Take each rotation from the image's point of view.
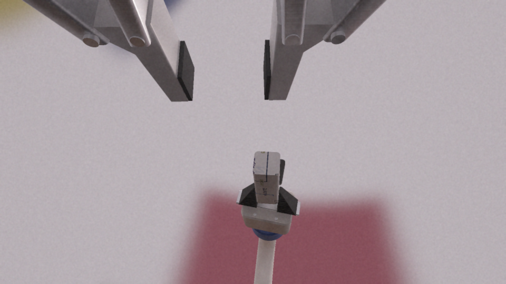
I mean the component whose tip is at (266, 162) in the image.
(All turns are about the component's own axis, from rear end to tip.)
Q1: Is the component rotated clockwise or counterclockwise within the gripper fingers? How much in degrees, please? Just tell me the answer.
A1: 7° counterclockwise

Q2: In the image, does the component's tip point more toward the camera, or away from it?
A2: toward

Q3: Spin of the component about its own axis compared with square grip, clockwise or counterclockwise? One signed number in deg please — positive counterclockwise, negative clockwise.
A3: 7
